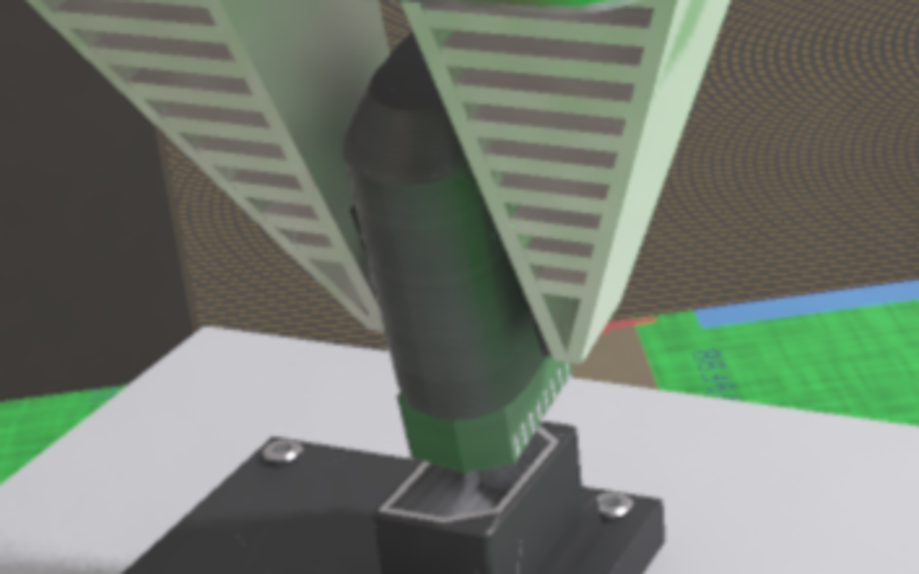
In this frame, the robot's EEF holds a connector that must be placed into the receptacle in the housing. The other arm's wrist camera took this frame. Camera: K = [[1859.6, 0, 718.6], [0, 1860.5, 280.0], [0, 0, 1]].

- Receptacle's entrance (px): (478, 467)
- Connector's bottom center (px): (499, 406)
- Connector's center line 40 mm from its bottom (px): (454, 156)
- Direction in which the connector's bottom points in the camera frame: [0.04, 0.74, 0.67]
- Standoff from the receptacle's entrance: 10 mm
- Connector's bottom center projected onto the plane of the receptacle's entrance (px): (506, 471)
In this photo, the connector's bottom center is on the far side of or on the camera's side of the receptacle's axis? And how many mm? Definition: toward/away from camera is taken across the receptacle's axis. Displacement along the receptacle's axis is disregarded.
Camera's side, 2 mm
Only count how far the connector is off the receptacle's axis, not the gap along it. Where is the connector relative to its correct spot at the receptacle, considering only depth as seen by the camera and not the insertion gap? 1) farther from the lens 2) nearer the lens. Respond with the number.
2
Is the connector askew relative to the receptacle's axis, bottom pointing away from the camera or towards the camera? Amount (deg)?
Away, 16.3 deg
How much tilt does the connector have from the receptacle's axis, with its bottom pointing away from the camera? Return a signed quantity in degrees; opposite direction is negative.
+16.3
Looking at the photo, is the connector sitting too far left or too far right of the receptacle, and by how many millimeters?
Too far right, 4 mm
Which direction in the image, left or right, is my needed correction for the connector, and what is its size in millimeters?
Left, 4 mm
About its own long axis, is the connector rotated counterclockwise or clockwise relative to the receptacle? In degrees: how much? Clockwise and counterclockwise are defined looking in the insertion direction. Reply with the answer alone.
Clockwise, 3.2 deg
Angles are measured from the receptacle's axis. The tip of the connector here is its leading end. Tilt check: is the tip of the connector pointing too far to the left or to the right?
right
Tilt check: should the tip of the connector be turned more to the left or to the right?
left
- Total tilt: 16.6 deg
